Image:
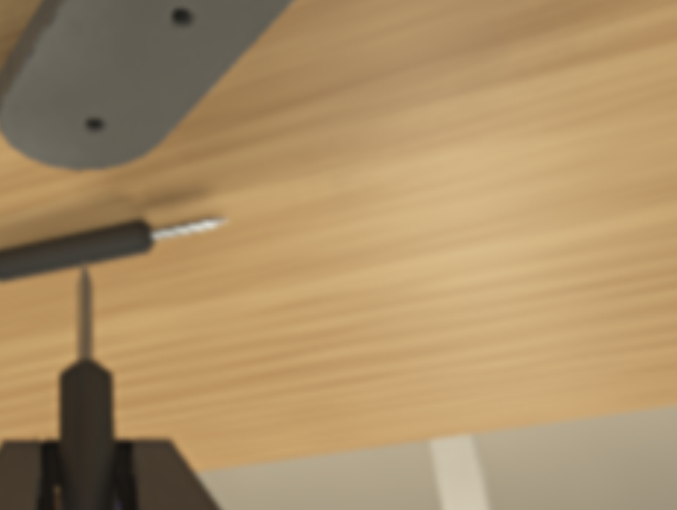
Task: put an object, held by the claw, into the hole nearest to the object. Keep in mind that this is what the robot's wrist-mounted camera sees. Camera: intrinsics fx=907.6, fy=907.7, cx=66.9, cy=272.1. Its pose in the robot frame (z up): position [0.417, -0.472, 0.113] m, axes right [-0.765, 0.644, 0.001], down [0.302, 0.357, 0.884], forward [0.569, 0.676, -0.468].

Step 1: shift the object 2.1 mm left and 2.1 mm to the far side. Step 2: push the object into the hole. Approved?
Not yet. That move goes the wrong way. Shift the object 2.1 mm right and 2.1 mm to the far side. Then push it straight in.
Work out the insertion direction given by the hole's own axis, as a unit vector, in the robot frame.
[0.00, 0.00, -1.00]
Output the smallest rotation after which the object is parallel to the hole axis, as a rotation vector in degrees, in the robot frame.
[-1, 1, 0]
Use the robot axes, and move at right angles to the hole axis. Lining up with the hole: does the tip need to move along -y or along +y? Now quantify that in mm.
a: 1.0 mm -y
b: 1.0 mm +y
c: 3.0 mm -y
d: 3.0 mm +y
d
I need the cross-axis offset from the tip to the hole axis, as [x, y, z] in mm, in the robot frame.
[-0.4, 3.0, 0.0]
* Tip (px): [84, 262]
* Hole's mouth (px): [94, 125]
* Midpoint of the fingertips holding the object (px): [87, 450]
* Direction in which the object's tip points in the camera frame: [0.00, -0.87, 0.49]
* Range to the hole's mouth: 16.6 cm
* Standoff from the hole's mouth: 29.3 mm
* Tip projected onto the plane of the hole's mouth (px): [82, 118]
